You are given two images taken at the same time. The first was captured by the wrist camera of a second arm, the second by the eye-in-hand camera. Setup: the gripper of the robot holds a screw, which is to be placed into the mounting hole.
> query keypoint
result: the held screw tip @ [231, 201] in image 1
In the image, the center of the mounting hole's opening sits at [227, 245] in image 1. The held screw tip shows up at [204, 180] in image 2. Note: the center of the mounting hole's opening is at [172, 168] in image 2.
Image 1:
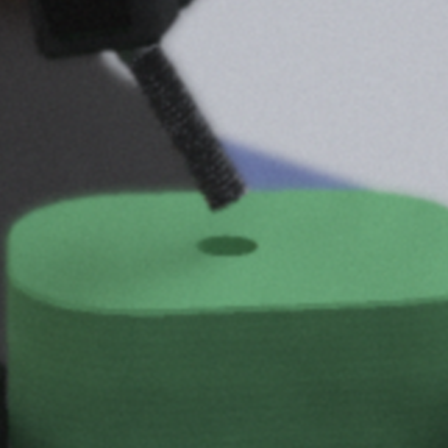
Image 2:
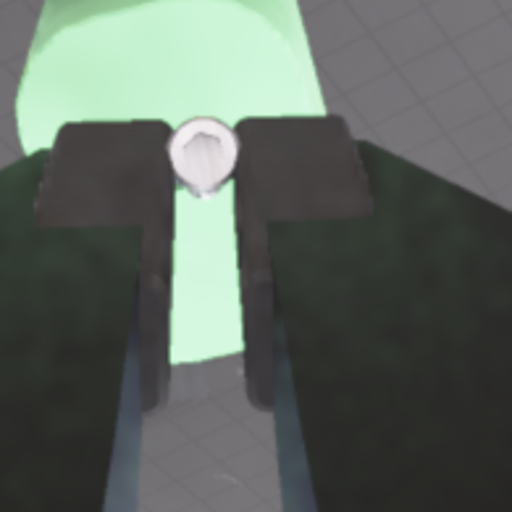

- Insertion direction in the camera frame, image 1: [-0.05, 0.96, 0.26]
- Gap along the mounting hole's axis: 2.1 mm
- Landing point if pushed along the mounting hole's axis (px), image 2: [204, 167]
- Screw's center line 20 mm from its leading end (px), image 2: [203, 154]

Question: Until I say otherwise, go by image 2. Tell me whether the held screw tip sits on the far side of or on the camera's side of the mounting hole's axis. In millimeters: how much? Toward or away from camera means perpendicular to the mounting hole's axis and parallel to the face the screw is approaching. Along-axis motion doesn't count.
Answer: Camera's side, 0.3 mm
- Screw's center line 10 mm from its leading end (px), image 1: [148, 64]
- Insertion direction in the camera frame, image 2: [-0.03, -0.30, 0.95]

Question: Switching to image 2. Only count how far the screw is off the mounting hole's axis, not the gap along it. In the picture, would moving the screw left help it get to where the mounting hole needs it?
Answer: Yes

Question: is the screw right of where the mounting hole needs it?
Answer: yes

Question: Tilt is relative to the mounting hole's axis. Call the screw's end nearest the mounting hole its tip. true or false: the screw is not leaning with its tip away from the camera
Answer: false
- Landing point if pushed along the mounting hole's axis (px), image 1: [230, 233]
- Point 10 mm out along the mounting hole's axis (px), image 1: [230, 89]
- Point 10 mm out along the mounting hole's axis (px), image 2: [166, 234]
